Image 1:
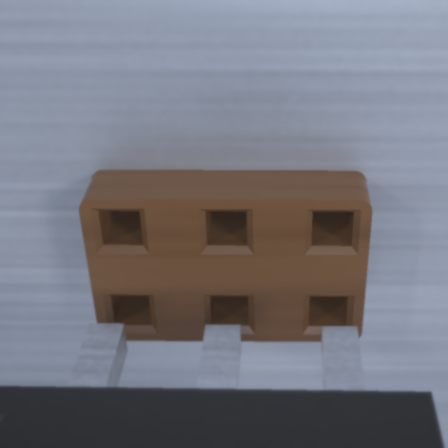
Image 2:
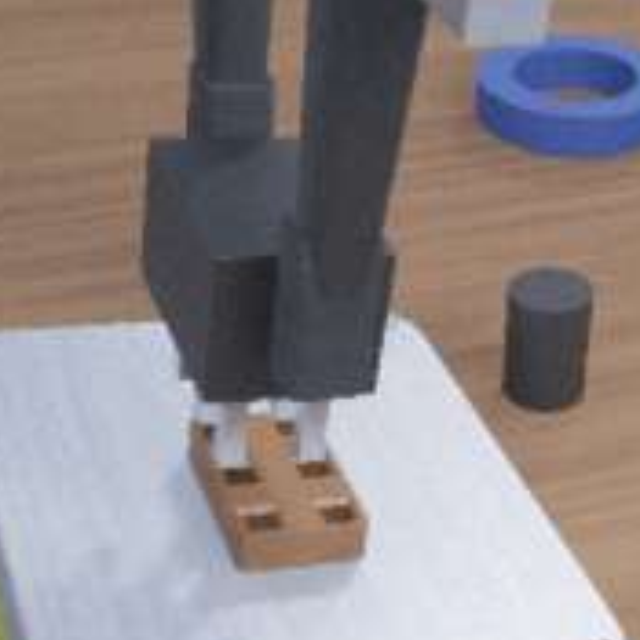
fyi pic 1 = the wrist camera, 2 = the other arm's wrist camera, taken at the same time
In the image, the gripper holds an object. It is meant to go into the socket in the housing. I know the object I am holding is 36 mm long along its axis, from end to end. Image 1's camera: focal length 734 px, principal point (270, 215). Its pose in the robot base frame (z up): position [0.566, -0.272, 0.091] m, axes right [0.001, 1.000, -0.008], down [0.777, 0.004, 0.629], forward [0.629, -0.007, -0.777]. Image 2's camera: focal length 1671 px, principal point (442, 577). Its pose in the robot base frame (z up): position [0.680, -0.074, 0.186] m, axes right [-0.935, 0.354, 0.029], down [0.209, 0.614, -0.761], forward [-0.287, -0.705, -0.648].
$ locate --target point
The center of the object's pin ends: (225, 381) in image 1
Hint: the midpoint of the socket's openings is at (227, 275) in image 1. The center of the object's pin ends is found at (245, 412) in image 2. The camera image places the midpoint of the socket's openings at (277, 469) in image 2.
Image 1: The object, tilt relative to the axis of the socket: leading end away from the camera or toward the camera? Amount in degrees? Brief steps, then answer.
If it were straight, the object would be seen about 45° from end-on
It's seen about 44° from end-on
Its back end leans 45 - 44 = 1° toward the camera, so its leading end points away from the camera
Final answer: away, 1 degree
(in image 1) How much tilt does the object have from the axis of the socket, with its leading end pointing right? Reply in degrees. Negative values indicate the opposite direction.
1
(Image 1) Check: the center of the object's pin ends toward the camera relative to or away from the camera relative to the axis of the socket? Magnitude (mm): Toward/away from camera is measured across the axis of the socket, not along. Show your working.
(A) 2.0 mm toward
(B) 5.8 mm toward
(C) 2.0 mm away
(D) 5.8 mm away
Image 1: leading end at (225, 381), socket at (227, 275)
Image 2: leading end at (245, 412), socket at (277, 469)
Let g be the gap along the axis, d the offset away from image 1's camera, and s the offset to the right in image 1
s ≈ 0.8 mm
In image 1 it looks 11.4 mm out along the axis: 0.6 g + 0.8 d - 0.01 s = 11.4
In image 2 it looks 8.0 mm out along the axis: 0.82 g - 0.14 d - 0.55 s = 8.0
Solving: g = 11.3 mm, d = 5.8 mm
Final answer: D
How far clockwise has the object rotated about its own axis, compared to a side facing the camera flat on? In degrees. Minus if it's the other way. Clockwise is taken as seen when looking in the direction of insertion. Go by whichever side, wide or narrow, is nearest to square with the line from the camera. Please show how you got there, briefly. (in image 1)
Across its leading end, its midline runs from (98, 379) to (352, 382)
Square to the camera, that would run from (97, 369) to (351, 392)
So it's rolled about 6° counterclockwise
Final answer: -6
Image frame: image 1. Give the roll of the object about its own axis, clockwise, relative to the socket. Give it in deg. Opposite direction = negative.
0
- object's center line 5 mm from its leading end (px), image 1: (221, 415)
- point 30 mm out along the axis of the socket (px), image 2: (294, 300)
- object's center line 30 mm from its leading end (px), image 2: (264, 231)
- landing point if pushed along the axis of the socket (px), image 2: (240, 473)
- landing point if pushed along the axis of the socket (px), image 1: (230, 314)
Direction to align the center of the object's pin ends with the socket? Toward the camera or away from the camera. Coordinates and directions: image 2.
away
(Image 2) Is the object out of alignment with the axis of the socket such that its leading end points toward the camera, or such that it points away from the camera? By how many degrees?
toward, 1 degree
